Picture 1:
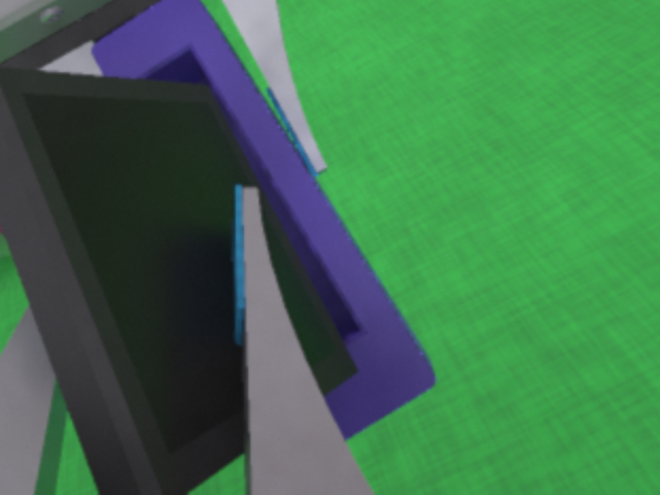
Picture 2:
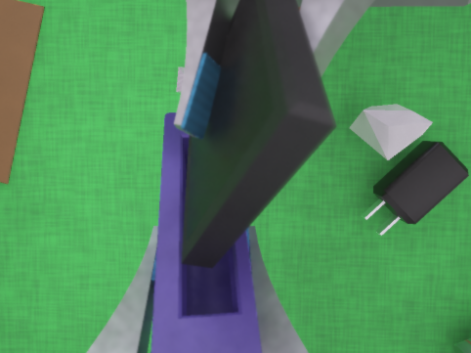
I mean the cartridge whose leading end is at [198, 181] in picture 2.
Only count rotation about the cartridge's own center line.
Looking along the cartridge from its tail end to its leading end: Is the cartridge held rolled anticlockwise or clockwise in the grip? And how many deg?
33° anticlockwise
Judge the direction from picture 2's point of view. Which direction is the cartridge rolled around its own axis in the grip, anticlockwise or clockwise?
Anticlockwise
